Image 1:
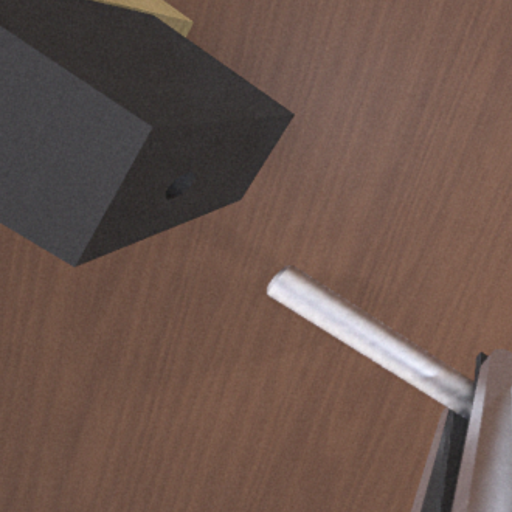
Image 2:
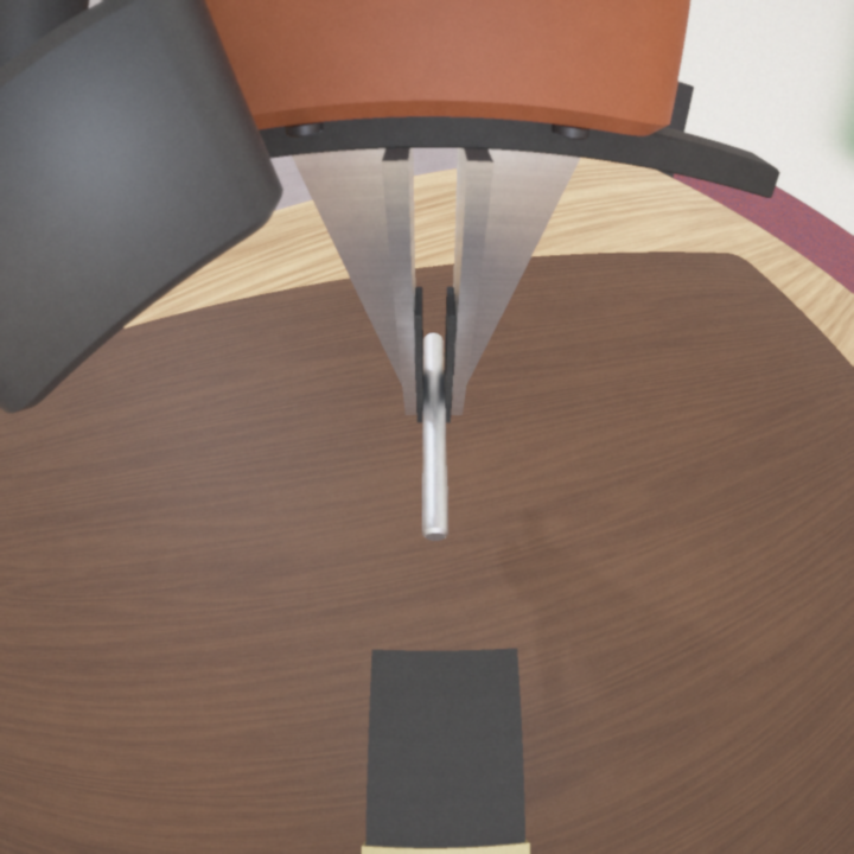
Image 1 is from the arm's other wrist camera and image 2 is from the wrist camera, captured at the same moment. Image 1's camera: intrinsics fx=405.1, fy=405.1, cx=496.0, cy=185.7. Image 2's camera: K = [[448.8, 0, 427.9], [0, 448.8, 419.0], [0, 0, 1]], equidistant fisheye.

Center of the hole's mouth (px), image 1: (180, 185)
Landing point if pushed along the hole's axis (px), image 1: (135, 186)

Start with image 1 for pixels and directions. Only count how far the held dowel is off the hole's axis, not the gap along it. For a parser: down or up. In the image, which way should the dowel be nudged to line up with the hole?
up

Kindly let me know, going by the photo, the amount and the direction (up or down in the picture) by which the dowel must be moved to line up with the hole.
Up, 3.1 mm
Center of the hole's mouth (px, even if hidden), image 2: (448, 661)
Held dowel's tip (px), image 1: (276, 277)
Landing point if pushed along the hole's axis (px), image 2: (435, 653)
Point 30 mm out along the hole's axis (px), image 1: (353, 298)

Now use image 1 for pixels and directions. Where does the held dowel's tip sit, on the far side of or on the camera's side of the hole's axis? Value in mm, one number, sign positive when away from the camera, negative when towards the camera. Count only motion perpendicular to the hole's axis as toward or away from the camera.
-8.4
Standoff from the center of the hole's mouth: 20.3 mm
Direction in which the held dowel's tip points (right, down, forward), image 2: [0.00, 0.76, -0.65]
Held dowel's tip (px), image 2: (435, 536)
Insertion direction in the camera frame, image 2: [0.00, 0.77, -0.64]
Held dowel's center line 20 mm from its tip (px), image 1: (403, 357)
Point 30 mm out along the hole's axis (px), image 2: (445, 510)
